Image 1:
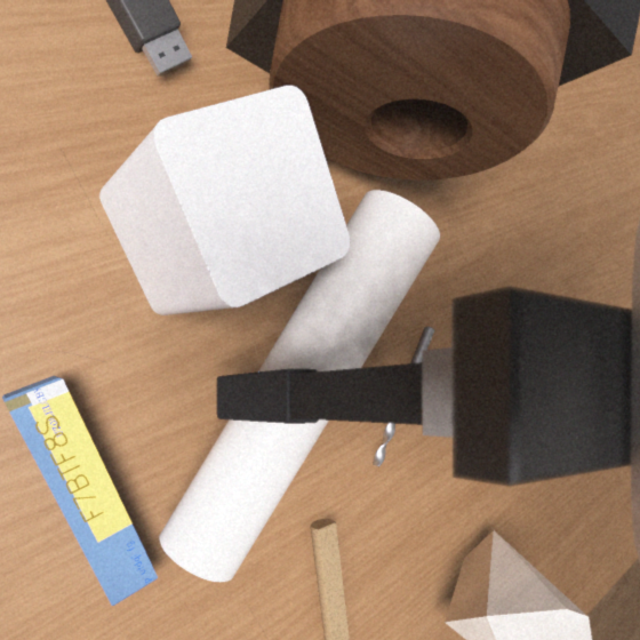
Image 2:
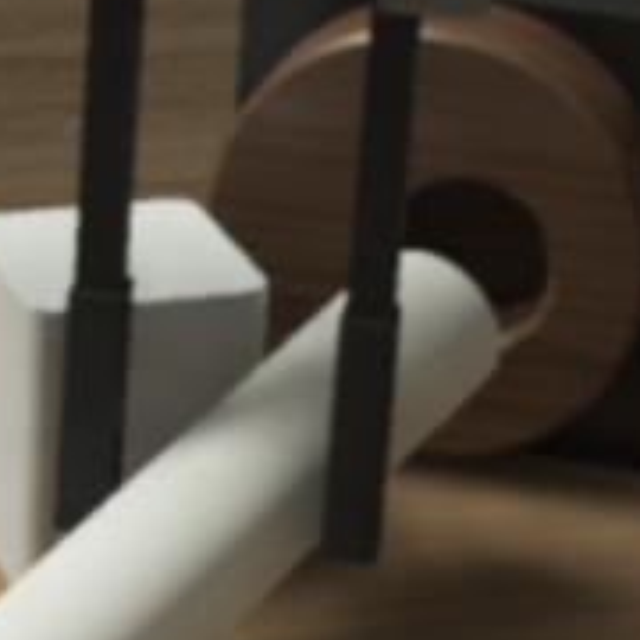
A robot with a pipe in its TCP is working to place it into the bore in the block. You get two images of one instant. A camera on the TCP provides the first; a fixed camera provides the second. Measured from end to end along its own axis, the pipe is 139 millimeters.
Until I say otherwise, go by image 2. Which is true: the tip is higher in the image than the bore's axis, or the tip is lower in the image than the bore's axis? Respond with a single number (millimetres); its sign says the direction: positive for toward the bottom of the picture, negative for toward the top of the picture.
0

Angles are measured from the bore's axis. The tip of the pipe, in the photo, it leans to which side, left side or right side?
right

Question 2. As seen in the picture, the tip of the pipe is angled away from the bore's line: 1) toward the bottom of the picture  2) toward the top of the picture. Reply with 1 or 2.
2
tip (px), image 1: (401, 218)
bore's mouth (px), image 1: (417, 132)
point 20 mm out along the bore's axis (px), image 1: (406, 189)
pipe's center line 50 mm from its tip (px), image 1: (326, 342)
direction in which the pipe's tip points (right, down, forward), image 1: [0.52, -0.85, -0.04]
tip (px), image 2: (430, 321)
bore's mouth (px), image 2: (465, 265)
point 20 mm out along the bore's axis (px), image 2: (442, 302)
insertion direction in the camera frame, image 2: [0.30, -0.36, 0.89]
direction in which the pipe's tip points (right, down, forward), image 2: [0.57, -0.47, 0.67]
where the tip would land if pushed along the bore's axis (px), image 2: (466, 265)
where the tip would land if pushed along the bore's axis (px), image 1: (417, 132)

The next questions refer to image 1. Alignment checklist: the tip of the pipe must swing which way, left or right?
left

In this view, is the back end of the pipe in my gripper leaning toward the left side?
Yes
